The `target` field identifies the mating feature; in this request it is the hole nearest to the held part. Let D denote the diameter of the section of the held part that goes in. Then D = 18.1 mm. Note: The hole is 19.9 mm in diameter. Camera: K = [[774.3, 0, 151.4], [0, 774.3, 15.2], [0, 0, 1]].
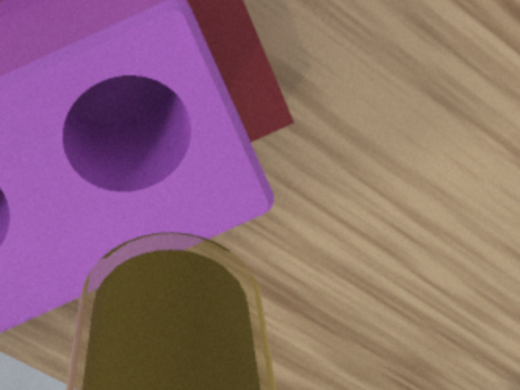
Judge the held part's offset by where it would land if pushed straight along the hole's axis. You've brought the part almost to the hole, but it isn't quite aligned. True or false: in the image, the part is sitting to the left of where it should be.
False

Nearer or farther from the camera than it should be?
nearer

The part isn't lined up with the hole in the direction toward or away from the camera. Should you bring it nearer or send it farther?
Farther

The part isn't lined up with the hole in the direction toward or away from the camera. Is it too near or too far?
Too near

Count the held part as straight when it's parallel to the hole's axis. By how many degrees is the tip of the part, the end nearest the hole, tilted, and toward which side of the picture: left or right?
8° to the right

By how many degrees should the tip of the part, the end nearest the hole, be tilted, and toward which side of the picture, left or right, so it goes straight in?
8° to the left

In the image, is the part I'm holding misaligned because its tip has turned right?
Yes
